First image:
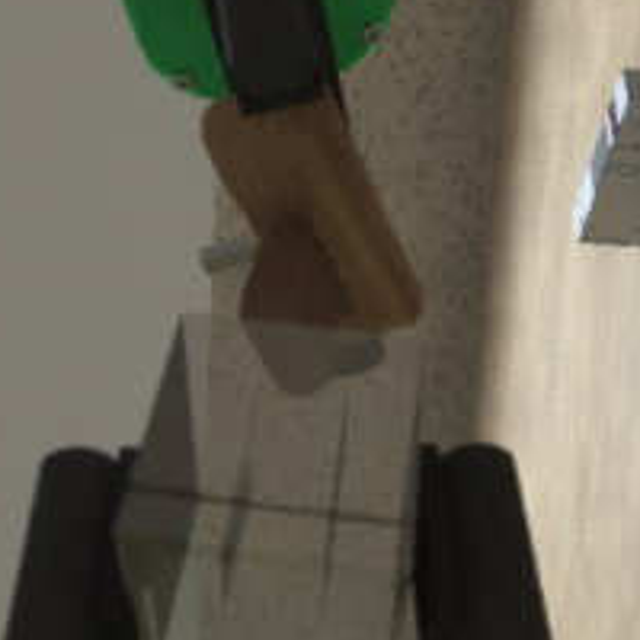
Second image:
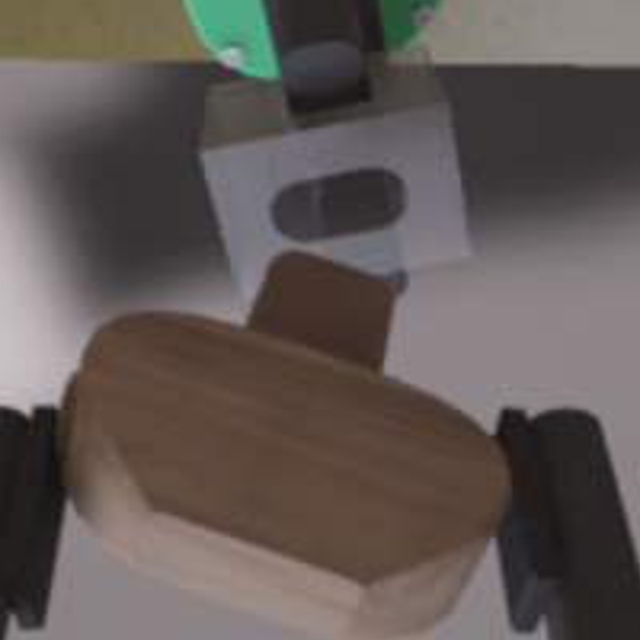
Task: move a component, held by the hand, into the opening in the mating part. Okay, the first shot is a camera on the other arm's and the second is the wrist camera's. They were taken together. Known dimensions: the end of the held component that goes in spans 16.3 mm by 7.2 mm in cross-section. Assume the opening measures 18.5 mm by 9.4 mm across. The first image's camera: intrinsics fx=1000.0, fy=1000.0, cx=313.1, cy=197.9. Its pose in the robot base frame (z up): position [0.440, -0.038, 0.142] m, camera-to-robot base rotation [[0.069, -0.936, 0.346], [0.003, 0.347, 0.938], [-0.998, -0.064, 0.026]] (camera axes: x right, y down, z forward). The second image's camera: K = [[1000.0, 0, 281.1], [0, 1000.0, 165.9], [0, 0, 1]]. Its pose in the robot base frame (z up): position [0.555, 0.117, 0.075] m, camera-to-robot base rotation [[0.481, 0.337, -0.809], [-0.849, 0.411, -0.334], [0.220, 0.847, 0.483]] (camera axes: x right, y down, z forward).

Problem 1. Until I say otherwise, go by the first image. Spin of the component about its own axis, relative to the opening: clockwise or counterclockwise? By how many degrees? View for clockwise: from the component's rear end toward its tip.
27° clockwise
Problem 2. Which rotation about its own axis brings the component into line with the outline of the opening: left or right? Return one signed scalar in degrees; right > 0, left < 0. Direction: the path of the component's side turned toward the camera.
27
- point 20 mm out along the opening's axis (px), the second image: [349, 287]
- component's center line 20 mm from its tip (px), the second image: [300, 391]
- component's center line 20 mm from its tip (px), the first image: [306, 255]
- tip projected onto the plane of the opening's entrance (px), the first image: [265, 437]
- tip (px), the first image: [283, 346]
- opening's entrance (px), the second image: [339, 205]
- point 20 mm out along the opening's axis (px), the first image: [323, 289]
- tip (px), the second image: [331, 284]
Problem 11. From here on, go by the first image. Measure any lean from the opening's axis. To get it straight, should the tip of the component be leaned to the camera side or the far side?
Lean it 12° to the far side.
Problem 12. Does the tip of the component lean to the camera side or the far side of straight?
It leans to the camera side, by 12°.
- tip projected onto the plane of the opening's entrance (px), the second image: [326, 233]
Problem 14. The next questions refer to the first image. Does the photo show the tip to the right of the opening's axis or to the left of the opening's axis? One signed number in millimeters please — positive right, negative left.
-3.5
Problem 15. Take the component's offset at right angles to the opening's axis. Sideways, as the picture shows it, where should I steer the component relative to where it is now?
Further right
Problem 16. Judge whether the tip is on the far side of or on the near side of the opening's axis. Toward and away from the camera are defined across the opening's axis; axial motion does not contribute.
far side
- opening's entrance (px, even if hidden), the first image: [300, 427]
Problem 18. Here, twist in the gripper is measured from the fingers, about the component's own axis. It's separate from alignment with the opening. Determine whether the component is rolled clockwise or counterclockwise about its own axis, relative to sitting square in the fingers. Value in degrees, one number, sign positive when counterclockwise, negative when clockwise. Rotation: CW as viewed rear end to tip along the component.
-14
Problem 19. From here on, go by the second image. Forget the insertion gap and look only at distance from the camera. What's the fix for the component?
Move it toward the camera.
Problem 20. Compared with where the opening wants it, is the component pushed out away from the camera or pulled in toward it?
Pushed out
